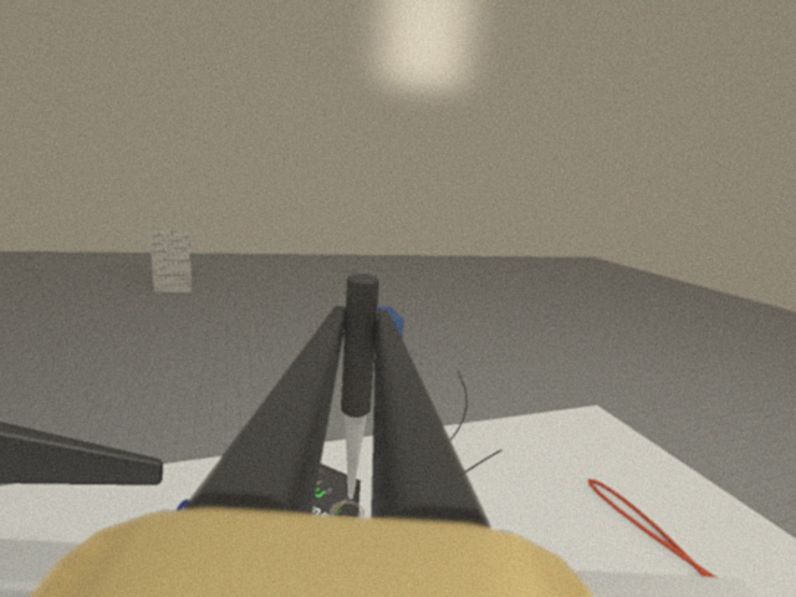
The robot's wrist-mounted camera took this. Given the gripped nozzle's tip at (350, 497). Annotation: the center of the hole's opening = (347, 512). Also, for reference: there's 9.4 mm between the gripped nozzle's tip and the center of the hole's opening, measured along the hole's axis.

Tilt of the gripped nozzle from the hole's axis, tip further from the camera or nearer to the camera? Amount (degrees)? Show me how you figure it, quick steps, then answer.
If it were straight, the gripped nozzle would be seen about 50° from end-on
It's seen about 50° from end-on
Its top leans 50 - 50 = 0°
So: 0°
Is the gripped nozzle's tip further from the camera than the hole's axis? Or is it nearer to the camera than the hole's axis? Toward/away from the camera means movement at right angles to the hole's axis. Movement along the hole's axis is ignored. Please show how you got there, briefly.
Tip at (350, 497), hole at (347, 512)
Gap along the axis ≈ 9.4 mm
Pushed straight in, it lands at (349, 517)
Its miss has a component of 4.4 px nearer to the camera
Scale that way ≈ 1.83 px/mm
Offset = 4.4 / 1.83 = 2.4 mm
So: Nearer
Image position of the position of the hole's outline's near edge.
(346, 522)
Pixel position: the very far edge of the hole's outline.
(347, 503)
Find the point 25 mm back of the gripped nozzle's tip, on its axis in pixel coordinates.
(353, 442)
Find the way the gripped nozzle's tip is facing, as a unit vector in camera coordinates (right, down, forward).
[-0.08, 0.96, 0.27]
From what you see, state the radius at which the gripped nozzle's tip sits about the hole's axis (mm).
2.7
